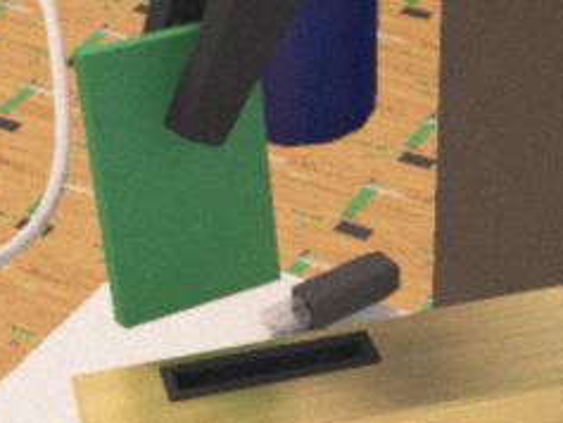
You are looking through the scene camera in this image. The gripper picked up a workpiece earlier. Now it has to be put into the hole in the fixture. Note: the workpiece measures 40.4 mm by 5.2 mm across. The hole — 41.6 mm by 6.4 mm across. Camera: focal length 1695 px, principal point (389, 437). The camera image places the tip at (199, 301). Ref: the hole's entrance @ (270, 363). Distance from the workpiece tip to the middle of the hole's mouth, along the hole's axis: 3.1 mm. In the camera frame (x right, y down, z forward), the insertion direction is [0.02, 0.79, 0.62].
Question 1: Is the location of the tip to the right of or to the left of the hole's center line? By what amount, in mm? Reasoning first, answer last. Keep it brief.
Tip at (199, 301), hole at (270, 363)
Gap along the axis ≈ 3.1 mm
Pushed straight in, it lands at (201, 312)
Its miss has a component of 64.6 px left
Scale that way ≈ 4.49 px/mm
Offset = 64.6 / 4.49 = 14.4 mm
=> 14.4 mm left
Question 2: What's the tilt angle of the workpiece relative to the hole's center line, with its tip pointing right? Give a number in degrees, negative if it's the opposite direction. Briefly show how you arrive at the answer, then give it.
Tip at (199, 301)
50 mm back along its center line: (171, 86)
If it were straight, that would be at (179, 101)
The difference has a component of 7.7 px left
At about 4.76 px/mm, that's 7.7 / 4.76 = 1.6 mm
Its tail end leans asin(1.6 / 50) = 2° that way, so its tip points right
=> 2
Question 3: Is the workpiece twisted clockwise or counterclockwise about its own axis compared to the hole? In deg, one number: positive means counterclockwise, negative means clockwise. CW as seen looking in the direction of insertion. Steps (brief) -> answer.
Across its tip, its midline runs from (120, 326) to (275, 277)
Matched to the hole, that would run from (111, 317) to (286, 286)
So it's rolled about 18° counterclockwise
=> 18
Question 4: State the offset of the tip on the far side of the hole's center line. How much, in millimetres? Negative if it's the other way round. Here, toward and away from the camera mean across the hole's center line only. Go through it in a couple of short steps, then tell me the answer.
Tip at (199, 301), hole at (270, 363)
Gap along the axis ≈ 3.1 mm
Pushed straight in, it lands at (201, 312)
Its miss has a component of 55.8 px to the far side
Scale that way ≈ 2.55 px/mm
Offset = 55.8 / 2.55 = 21.9 mm
=> 21.9
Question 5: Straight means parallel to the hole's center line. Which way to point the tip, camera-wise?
Away from the camera.
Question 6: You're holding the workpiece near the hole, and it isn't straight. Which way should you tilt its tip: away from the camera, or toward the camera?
away
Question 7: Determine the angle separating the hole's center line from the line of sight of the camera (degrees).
54
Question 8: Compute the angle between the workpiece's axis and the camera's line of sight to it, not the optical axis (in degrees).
67
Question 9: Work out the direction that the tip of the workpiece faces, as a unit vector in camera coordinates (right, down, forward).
[0.07, 0.88, 0.47]
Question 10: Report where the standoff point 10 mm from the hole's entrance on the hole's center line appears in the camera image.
(267, 325)
